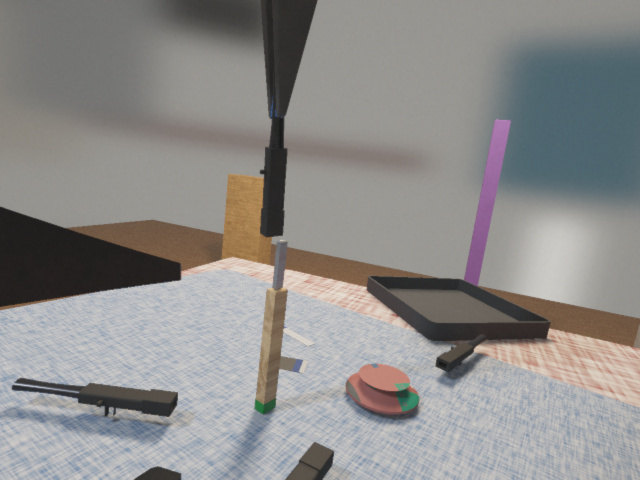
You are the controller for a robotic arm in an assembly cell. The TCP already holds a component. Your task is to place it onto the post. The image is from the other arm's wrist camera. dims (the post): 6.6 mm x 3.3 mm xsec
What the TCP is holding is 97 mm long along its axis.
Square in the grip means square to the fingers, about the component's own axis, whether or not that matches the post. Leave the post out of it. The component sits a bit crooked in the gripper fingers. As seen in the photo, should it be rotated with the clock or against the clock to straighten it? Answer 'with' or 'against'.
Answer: with

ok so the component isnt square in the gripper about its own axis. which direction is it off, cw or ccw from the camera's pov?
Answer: ccw

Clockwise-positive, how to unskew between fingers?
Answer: +12.9°

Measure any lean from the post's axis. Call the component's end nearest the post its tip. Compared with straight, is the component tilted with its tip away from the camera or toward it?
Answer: It's tilted with its tip away from the camera.

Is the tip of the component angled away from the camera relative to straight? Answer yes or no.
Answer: yes

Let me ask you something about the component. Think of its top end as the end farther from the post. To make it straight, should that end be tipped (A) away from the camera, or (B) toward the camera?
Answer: A

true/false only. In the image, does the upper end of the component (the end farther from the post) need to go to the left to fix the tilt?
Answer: false

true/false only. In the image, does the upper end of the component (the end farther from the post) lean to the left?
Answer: true

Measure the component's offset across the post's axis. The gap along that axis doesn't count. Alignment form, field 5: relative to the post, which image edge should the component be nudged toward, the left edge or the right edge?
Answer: Right edge

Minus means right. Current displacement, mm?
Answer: 7.4 mm

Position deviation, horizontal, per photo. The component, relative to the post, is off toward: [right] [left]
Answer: Left

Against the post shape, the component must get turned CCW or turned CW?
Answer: CCW

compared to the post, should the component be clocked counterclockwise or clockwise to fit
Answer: counterclockwise
